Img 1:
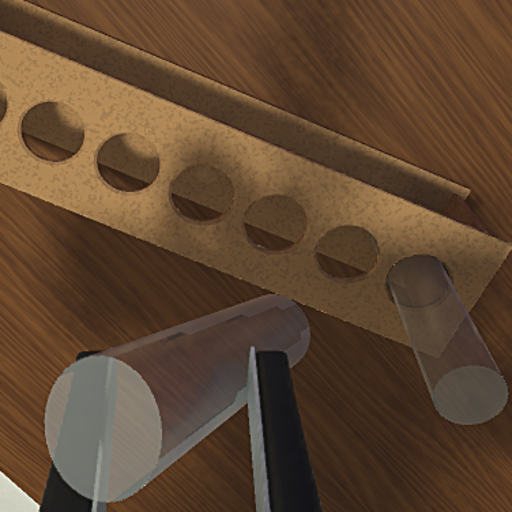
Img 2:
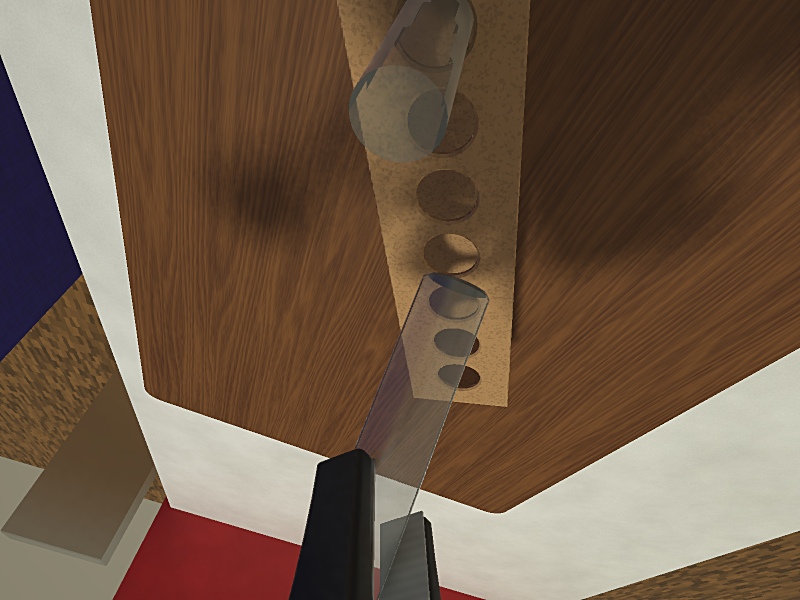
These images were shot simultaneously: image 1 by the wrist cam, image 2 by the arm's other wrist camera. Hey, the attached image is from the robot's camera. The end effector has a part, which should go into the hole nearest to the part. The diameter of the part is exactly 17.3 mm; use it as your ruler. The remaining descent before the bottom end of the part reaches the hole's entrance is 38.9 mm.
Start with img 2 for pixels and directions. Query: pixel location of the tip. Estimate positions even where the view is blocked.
(457, 285)
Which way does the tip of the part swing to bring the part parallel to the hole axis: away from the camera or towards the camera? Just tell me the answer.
Away
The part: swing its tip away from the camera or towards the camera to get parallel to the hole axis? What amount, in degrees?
Away, 33 deg
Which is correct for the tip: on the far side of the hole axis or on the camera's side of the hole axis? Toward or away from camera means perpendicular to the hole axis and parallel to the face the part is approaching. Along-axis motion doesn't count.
Camera's side
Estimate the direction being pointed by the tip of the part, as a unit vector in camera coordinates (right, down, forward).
[0.37, -0.92, 0.15]
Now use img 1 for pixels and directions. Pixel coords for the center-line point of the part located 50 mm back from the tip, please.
(197, 373)
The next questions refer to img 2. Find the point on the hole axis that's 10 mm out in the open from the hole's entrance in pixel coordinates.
(441, 217)
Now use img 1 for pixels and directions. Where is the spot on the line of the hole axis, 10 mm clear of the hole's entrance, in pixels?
(278, 242)
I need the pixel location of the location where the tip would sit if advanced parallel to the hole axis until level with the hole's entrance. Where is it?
(268, 246)
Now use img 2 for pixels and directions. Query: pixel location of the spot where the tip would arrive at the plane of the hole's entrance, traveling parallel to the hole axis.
(470, 195)
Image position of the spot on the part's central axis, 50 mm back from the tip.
(380, 483)
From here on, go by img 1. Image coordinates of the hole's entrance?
(276, 224)
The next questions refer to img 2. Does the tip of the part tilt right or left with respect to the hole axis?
Right
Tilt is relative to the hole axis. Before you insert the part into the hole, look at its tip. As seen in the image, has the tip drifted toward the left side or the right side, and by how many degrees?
The right side, 11 degrees
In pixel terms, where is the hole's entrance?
(445, 198)
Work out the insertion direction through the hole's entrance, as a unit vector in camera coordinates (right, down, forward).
[0.20, -0.71, 0.67]
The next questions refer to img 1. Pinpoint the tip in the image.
(276, 330)
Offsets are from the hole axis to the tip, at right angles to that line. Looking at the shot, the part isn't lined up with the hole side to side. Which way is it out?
Left
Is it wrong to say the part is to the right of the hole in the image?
Yes
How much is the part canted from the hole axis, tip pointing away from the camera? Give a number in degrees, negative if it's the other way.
30
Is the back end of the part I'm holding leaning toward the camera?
Yes.
